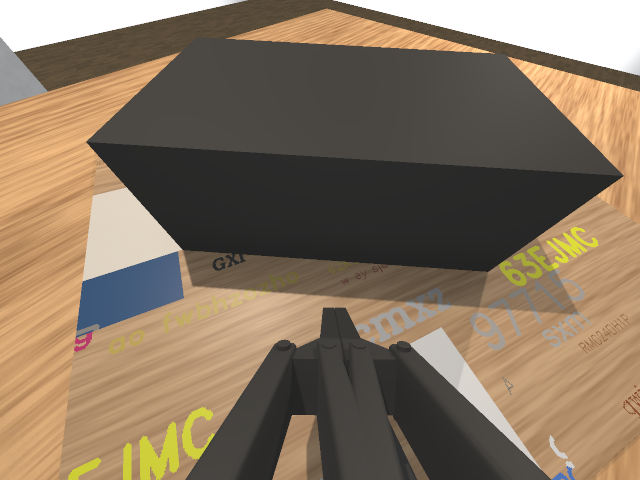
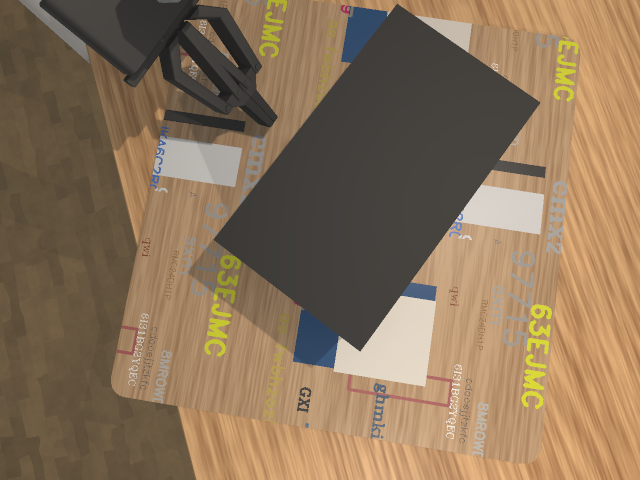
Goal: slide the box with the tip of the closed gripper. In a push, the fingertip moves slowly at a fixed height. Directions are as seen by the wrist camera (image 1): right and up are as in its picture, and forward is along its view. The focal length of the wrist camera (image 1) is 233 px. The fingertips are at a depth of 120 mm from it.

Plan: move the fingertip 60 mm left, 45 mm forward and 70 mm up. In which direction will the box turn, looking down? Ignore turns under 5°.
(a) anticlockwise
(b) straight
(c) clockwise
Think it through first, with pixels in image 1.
The push goes from (333, 325) to (245, 204).
In image 1, it goes mostly up.
The center of mass is at (341, 153). Projected to the push's height, it's at (338, 181).
The push's line passes left of the center of mass.
Pushing up, left of the center of mass, turns it clockwise.
Answer: c

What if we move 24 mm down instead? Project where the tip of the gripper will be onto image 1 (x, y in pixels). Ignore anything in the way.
(333, 372)

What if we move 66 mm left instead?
(205, 325)
